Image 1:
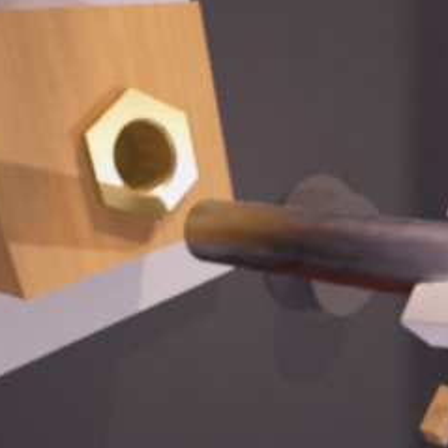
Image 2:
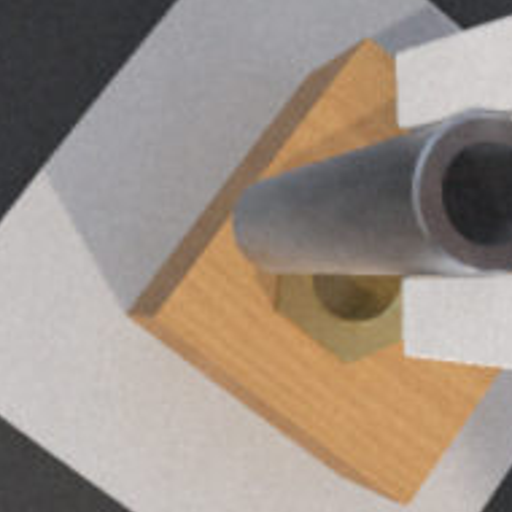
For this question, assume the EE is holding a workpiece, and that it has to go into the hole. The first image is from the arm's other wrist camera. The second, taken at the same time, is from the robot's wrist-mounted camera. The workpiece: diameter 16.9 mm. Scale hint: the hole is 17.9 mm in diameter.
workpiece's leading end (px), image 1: [208, 230]
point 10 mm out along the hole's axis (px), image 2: [376, 272]
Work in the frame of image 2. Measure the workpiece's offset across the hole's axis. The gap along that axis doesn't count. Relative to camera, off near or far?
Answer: Near
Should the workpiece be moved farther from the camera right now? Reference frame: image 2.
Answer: Yes
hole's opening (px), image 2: [359, 274]
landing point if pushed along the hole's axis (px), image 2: [262, 228]
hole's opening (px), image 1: [146, 157]
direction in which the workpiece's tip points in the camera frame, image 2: [-0.29, -0.02, 0.96]
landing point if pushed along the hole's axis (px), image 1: [176, 225]
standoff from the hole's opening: 13 mm
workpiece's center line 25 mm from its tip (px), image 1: [280, 240]
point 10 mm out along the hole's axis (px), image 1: [172, 159]
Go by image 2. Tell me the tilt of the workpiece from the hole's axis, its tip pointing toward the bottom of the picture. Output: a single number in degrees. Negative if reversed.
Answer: -1
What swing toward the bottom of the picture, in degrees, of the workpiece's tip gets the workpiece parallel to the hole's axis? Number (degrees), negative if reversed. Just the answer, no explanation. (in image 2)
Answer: 1
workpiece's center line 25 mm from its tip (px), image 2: [319, 218]
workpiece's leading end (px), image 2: [279, 224]
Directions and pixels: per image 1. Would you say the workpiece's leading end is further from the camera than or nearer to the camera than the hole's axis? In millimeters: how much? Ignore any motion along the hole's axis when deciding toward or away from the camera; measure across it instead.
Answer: 11 mm further
